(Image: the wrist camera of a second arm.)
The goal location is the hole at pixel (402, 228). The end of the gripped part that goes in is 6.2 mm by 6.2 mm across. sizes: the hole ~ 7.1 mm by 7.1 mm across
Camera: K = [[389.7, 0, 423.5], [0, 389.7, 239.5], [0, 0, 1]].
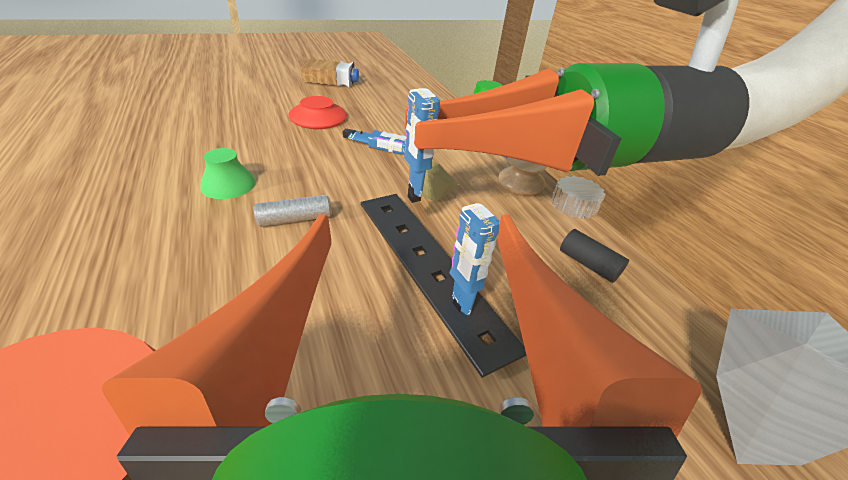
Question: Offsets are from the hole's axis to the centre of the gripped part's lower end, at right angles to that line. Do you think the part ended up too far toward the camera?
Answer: No
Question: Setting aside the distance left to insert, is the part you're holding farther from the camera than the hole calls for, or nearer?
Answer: Farther
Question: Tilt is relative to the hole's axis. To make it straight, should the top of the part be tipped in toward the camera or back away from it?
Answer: It should be tipped 4 degrees back away from the camera.
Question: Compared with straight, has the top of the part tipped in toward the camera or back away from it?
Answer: It has tipped 4 degrees in toward the camera.
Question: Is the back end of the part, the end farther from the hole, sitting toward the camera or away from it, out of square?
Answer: Toward the camera
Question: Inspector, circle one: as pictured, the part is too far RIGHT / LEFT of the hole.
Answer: Right
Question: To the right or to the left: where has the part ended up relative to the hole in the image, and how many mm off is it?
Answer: To the right, 6 mm
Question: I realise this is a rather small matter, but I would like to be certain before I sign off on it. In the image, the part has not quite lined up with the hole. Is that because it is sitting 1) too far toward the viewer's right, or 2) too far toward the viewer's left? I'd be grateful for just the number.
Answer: 1
